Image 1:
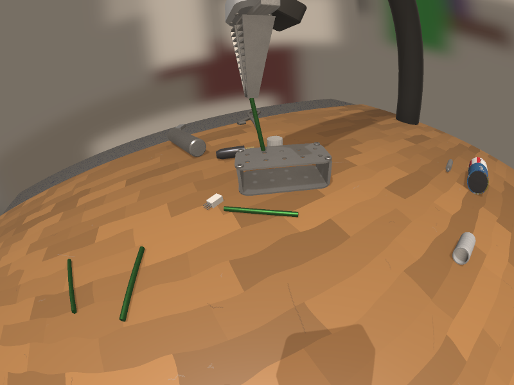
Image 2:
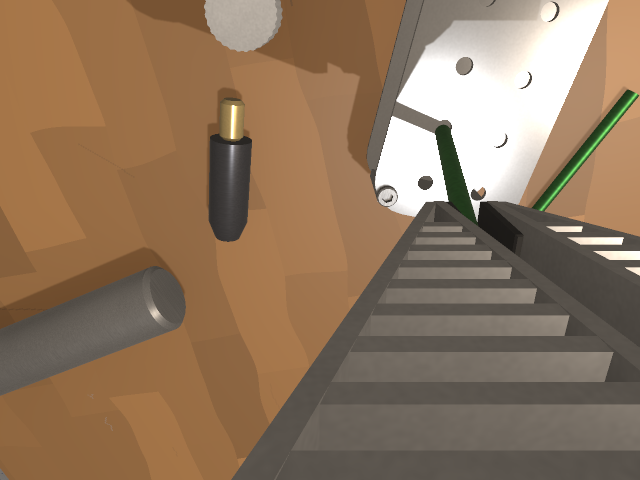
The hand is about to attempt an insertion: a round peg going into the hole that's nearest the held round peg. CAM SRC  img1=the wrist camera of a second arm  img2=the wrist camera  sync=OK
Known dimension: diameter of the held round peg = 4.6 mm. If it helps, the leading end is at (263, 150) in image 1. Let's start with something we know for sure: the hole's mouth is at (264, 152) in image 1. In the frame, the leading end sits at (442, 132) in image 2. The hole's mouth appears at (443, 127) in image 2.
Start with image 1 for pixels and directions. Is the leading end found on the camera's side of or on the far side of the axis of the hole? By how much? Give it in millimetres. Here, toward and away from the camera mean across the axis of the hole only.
far side, 0.6 mm
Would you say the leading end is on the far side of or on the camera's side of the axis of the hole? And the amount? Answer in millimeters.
far side, 0.6 mm
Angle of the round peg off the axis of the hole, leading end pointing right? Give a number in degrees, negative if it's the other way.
7.3
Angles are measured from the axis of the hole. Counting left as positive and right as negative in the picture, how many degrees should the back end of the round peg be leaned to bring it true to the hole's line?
-7.3°
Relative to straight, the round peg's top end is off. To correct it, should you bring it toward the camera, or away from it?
toward
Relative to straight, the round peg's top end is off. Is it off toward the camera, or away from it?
away
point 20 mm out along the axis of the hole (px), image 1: (262, 134)
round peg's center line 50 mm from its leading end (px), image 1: (252, 103)
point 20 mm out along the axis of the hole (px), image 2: (462, 145)
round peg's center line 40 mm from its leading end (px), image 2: (456, 189)
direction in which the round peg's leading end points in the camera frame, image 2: [0.15, -0.53, 0.84]
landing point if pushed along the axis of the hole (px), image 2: (440, 130)
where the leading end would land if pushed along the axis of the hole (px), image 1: (263, 152)
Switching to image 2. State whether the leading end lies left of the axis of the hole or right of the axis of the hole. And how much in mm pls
left, 0.8 mm
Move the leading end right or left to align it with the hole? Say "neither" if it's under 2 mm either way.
neither
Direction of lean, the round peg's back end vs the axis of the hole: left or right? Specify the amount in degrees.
left, 8.4°
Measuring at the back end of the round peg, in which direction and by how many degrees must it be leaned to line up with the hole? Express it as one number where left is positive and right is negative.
-8.4°
